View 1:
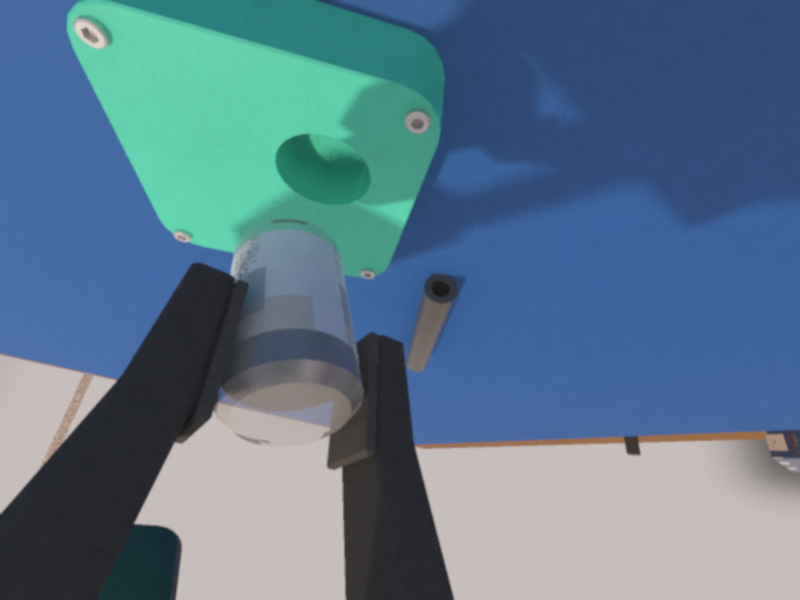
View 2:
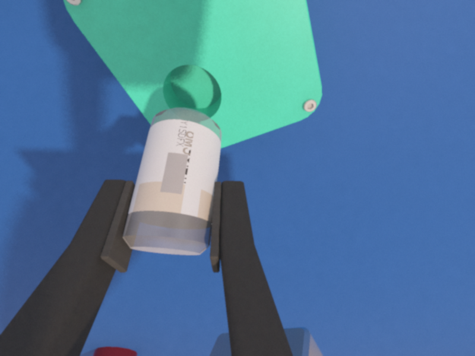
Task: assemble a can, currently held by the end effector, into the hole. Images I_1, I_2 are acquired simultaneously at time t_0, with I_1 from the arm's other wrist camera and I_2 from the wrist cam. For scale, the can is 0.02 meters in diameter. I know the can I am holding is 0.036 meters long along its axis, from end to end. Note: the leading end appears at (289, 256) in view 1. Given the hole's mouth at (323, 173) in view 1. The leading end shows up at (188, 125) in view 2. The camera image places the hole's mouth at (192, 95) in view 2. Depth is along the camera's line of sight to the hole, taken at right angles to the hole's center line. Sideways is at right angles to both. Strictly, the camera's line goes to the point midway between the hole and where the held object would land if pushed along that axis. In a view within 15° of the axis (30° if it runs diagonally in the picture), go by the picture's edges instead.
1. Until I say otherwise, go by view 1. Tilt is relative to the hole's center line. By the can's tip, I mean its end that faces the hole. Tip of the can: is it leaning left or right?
Left.

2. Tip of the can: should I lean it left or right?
Right.

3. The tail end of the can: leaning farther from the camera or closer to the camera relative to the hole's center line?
Closer

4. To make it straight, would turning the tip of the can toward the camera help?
Yes
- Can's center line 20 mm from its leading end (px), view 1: (290, 331)
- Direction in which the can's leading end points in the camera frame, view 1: [-0.21, -0.69, 0.70]
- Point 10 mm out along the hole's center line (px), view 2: (188, 107)
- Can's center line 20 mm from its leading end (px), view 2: (177, 189)
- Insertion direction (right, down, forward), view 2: [0.01, -0.67, 0.74]
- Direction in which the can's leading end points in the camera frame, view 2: [0.07, -0.92, 0.39]
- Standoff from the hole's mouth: 23 mm
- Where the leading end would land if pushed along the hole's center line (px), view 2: (198, 93)
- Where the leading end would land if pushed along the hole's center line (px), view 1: (312, 169)
